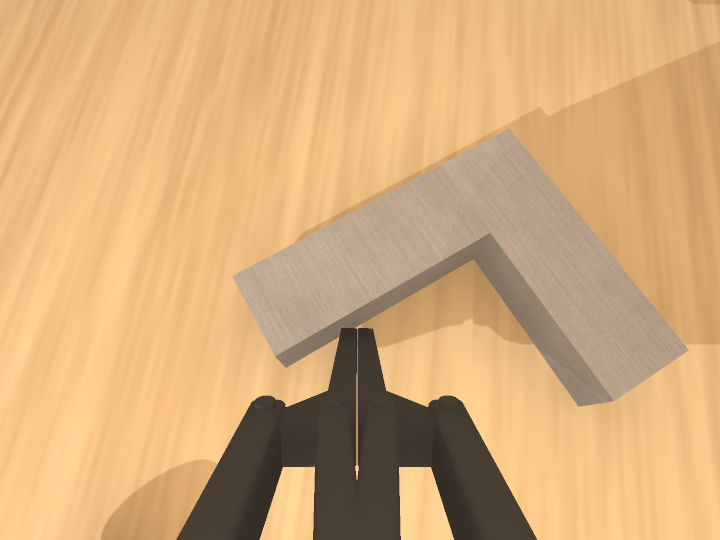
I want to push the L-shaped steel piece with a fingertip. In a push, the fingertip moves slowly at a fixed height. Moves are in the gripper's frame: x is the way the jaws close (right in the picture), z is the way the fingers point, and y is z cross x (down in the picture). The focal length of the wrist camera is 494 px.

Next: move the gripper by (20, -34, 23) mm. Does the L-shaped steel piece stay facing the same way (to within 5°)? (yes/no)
no

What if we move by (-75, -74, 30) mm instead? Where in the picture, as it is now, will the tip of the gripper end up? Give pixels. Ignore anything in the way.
(137, 108)
